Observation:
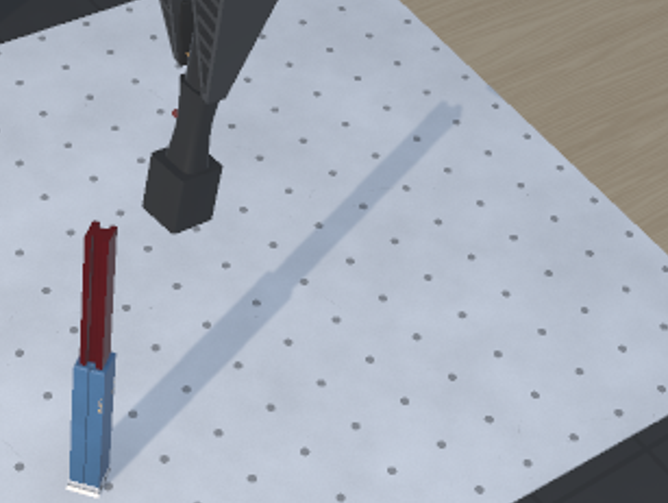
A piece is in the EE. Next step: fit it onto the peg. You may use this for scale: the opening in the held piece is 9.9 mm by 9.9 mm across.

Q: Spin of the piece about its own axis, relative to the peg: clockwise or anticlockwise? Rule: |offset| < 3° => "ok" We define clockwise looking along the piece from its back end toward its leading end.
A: clockwise
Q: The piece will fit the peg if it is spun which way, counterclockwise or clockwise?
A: counterclockwise
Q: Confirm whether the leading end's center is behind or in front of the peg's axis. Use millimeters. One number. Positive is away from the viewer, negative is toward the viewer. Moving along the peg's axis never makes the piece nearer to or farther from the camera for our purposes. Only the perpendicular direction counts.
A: 10
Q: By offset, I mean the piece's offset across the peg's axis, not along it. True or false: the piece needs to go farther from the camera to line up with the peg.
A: False
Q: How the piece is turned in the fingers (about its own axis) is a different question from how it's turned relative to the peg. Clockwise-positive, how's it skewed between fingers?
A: -12°
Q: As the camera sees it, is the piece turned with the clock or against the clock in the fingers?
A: against
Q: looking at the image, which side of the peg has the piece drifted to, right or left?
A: right
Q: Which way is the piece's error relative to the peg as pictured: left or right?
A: Right
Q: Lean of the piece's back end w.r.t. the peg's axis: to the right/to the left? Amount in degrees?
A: right, 5°
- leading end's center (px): (176, 213)
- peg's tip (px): (101, 231)
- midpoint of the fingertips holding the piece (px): (199, 77)
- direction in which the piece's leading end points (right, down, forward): [-0.20, 0.81, 0.55]
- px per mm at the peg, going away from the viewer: 1.9
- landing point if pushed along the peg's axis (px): (176, 217)
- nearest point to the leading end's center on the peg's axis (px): (101, 227)
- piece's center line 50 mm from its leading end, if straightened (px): (186, 104)
